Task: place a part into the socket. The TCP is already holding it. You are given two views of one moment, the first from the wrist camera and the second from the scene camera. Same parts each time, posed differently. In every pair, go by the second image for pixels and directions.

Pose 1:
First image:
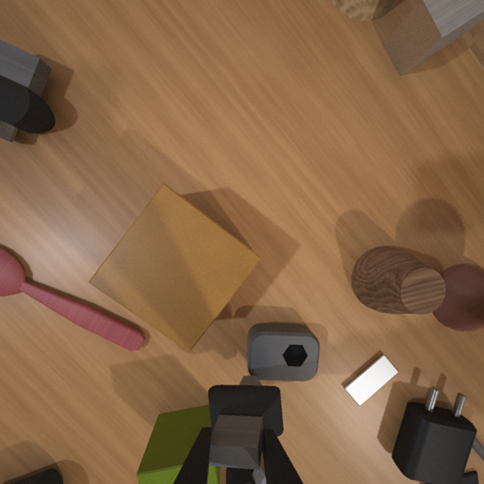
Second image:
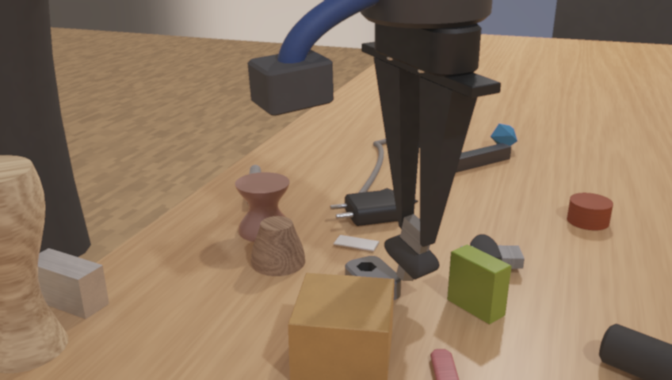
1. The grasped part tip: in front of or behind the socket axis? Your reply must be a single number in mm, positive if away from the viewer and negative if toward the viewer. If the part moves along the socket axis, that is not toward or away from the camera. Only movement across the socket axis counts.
-12

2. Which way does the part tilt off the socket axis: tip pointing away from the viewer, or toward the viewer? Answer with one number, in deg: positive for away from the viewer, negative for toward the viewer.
12

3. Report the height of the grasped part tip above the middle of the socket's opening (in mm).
2 mm

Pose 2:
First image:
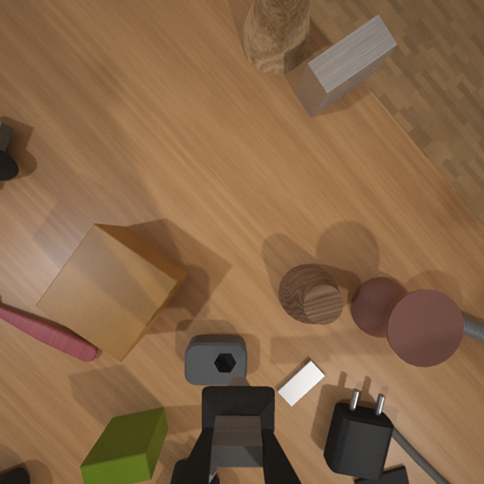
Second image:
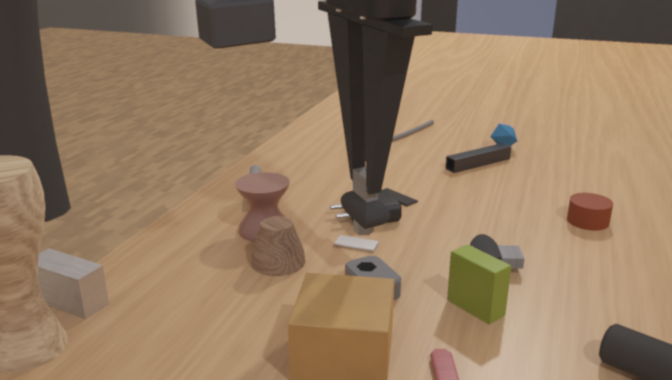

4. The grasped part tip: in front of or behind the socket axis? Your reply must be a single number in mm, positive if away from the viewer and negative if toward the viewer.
8

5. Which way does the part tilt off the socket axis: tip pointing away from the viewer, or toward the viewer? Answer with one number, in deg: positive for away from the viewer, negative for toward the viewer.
2

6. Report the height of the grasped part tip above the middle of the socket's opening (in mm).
24 mm

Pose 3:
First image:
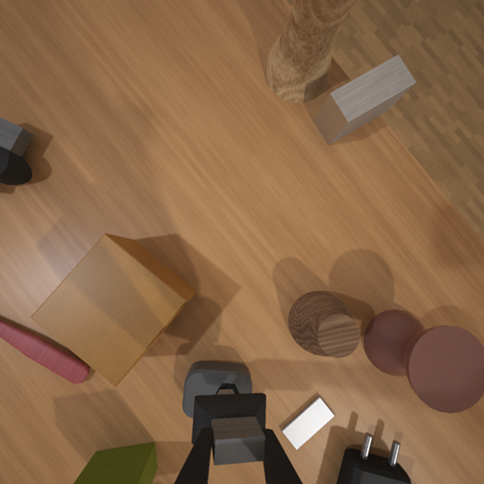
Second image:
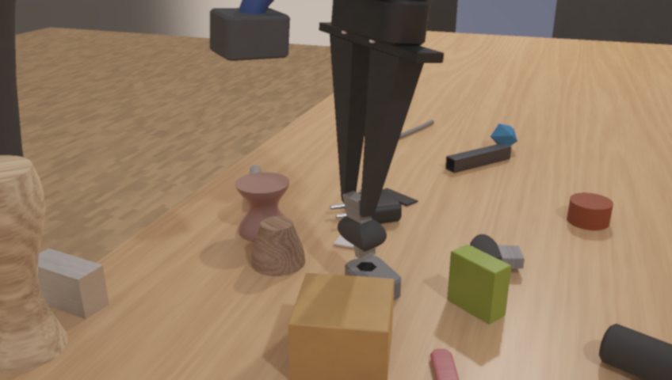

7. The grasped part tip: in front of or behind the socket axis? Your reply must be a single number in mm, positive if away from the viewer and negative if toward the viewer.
-2

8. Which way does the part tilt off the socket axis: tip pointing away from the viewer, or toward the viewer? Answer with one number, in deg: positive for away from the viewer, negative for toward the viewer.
-3

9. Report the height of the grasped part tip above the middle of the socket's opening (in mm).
10 mm

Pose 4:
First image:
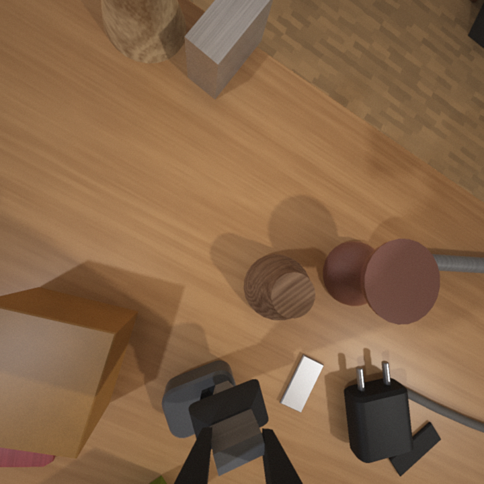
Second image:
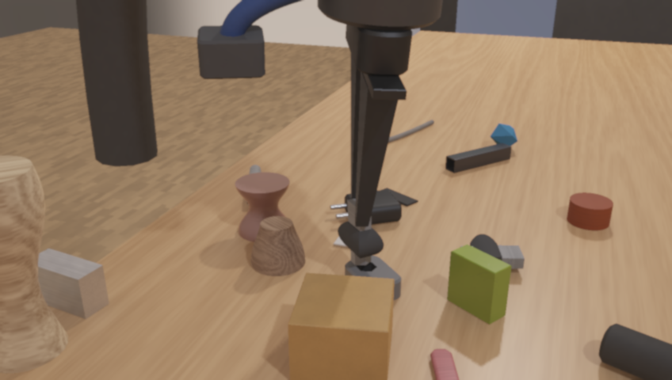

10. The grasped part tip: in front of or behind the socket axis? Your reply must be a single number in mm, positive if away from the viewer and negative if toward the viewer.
6

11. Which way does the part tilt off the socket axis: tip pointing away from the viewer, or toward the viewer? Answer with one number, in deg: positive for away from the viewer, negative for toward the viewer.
-2

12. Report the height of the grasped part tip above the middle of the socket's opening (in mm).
1 mm

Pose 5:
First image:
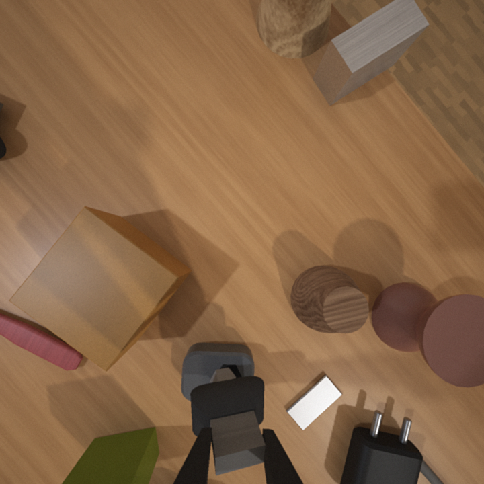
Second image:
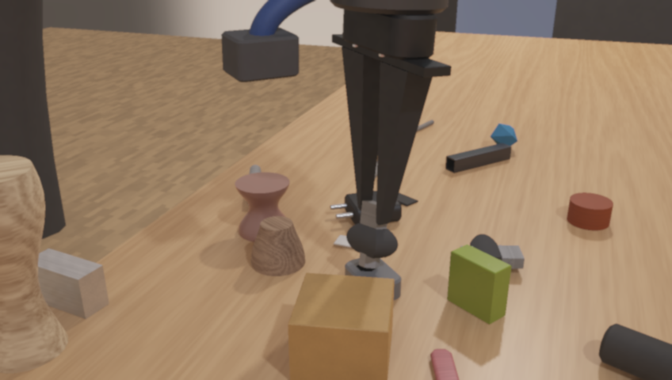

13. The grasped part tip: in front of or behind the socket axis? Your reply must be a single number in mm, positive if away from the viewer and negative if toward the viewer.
-3

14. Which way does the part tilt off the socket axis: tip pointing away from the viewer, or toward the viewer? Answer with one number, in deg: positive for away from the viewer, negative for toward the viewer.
-17

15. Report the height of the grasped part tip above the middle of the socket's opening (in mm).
2 mm

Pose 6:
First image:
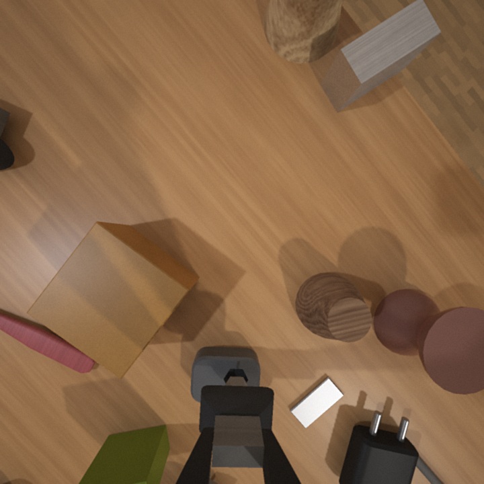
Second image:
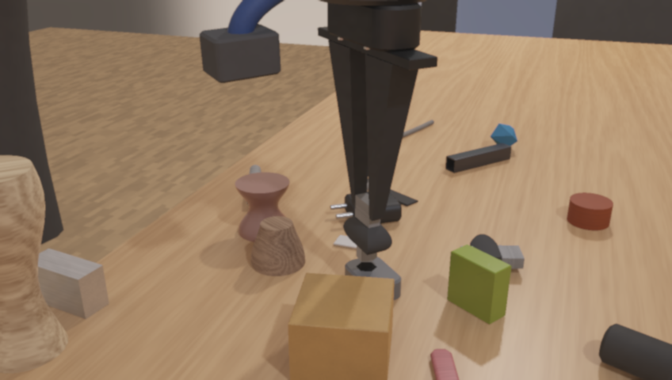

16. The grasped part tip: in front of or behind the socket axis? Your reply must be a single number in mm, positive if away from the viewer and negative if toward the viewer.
0

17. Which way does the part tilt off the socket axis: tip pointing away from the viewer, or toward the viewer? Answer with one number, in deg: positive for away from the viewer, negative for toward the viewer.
0

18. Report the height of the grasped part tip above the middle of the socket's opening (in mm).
8 mm
